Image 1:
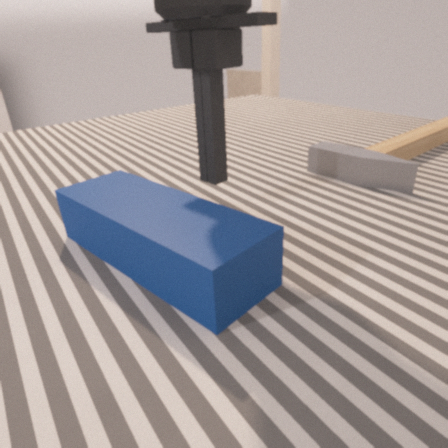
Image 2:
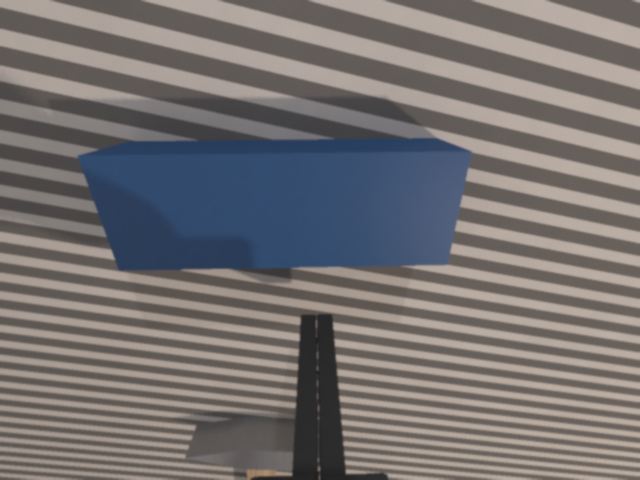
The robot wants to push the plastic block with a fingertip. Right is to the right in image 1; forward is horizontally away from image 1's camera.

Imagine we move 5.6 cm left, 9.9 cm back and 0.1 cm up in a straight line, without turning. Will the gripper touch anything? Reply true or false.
true
